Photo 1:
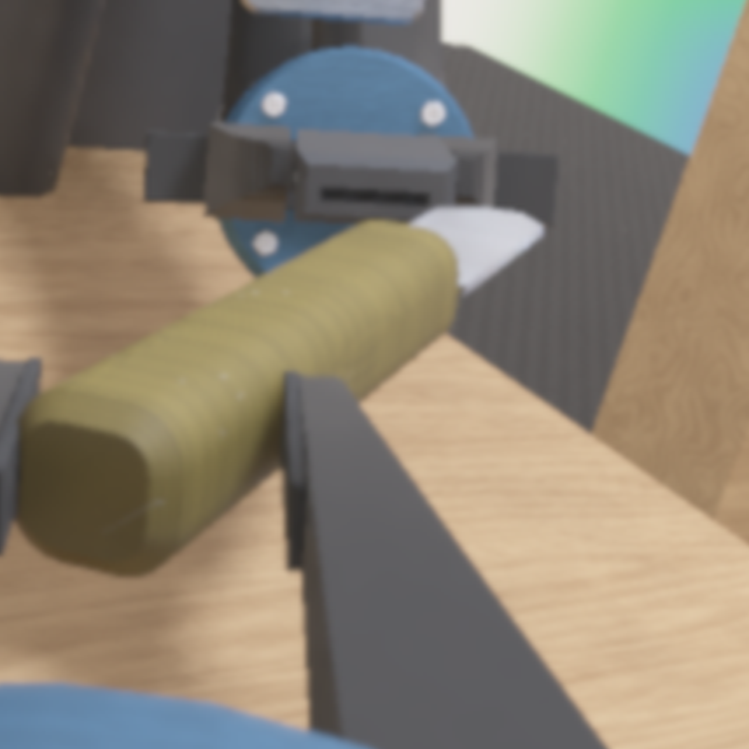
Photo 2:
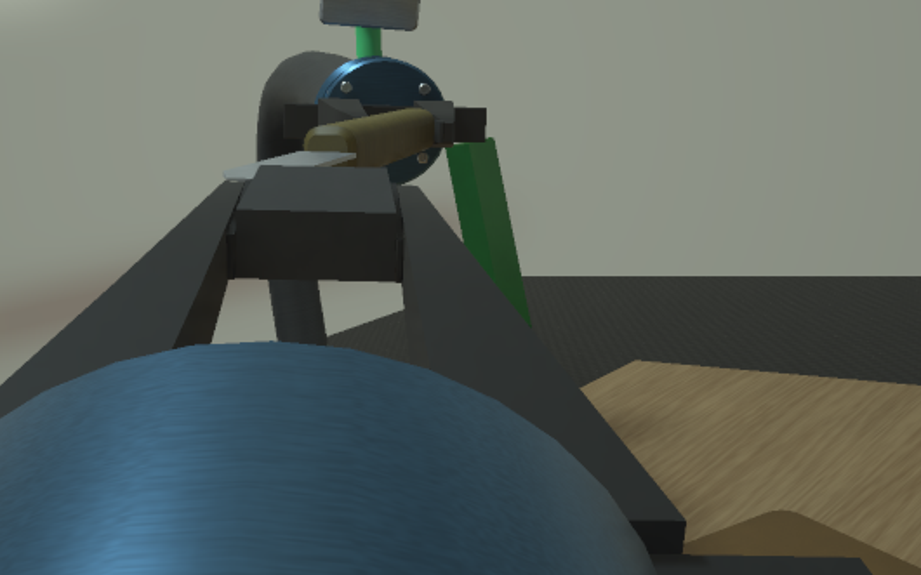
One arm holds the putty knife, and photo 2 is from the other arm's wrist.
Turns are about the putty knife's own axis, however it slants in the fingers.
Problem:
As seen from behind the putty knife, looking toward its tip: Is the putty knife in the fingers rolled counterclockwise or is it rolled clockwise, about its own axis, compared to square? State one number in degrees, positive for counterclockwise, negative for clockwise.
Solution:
-2
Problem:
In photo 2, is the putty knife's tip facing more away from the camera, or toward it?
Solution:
Toward
